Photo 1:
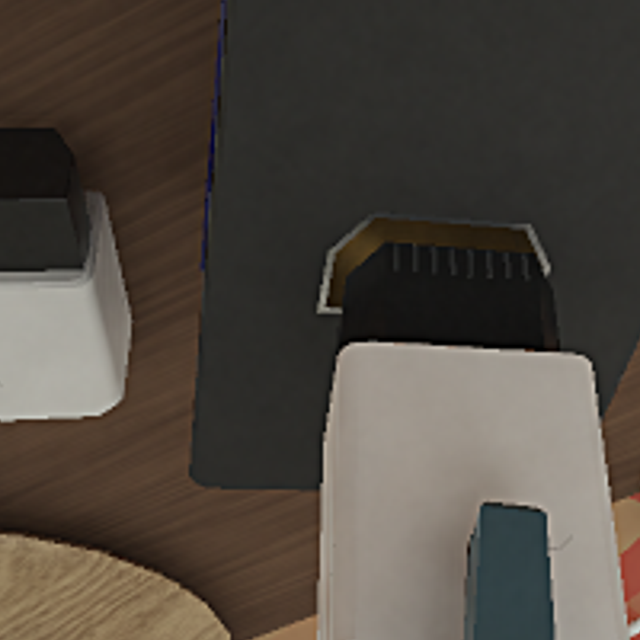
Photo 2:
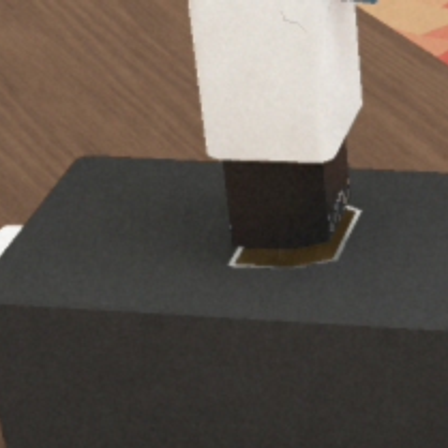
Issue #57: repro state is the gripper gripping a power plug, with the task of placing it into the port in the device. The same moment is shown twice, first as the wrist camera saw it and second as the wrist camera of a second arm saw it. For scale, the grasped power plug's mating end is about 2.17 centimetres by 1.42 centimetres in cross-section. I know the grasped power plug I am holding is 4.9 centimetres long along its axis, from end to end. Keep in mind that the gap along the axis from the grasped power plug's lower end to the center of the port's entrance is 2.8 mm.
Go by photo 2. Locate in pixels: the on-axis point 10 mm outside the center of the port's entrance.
(292, 173)
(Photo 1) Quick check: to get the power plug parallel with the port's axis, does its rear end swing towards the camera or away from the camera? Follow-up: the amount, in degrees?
0 degrees
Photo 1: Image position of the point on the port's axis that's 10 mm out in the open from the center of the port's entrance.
(445, 344)
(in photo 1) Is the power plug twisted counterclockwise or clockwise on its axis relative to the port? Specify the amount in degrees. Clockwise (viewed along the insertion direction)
counterclockwise, 2 degrees
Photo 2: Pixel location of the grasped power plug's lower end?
(295, 218)
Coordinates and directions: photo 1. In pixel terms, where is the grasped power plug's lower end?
(449, 291)
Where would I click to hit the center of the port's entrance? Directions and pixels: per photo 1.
(439, 269)
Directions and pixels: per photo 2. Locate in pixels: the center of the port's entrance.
(299, 232)
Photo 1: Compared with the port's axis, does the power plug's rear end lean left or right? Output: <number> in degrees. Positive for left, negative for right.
+2
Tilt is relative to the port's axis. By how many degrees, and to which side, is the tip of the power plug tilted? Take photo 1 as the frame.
2° to the right
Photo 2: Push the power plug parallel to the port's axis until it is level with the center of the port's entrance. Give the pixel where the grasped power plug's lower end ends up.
(297, 235)
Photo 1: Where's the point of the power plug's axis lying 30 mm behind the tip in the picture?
(462, 546)
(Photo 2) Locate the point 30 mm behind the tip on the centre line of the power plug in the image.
(276, 28)
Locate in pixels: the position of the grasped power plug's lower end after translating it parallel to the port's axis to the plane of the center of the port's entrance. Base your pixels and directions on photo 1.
(447, 270)
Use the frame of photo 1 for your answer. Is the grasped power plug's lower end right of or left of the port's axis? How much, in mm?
right, 0.9 mm
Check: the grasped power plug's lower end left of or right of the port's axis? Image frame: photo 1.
right
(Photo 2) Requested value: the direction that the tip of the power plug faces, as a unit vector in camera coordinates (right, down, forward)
[0.02, 0.81, 0.59]
